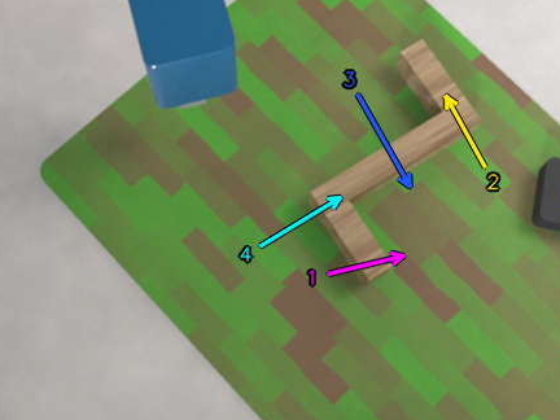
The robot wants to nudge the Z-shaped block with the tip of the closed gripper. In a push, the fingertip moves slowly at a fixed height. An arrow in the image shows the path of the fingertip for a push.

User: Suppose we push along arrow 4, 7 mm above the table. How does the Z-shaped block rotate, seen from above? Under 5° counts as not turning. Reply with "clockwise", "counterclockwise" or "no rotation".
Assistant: no rotation
